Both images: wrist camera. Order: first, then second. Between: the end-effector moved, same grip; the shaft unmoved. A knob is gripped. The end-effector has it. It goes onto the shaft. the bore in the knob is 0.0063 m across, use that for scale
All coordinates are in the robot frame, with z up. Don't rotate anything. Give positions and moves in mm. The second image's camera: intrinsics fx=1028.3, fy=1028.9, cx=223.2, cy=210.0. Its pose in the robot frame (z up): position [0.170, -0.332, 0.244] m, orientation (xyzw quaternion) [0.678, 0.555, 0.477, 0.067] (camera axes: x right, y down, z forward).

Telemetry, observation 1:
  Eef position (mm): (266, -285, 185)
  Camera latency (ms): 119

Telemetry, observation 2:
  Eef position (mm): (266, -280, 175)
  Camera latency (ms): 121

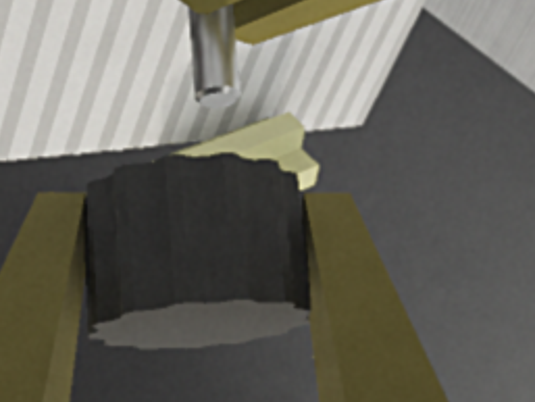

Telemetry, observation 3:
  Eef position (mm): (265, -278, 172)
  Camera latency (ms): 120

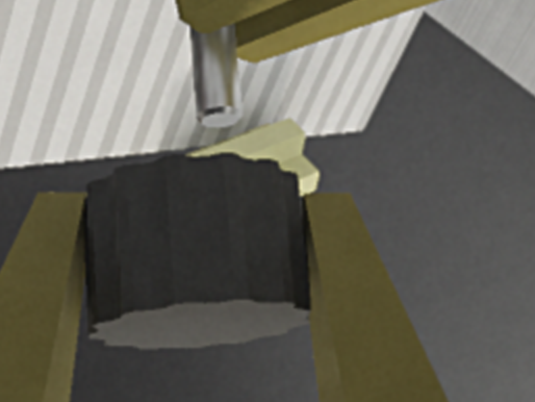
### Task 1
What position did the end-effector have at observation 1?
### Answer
(266, -285, 185)
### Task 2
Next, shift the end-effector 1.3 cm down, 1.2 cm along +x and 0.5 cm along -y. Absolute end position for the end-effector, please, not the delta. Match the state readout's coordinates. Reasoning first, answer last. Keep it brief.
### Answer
Now at (265, -278, 172)
Move by (12, -5, -13)
x: 265 + 12 = 277
y: -278 - 5 = -283
z: 172 - 13 = 159
Final answer: (277, -283, 159)
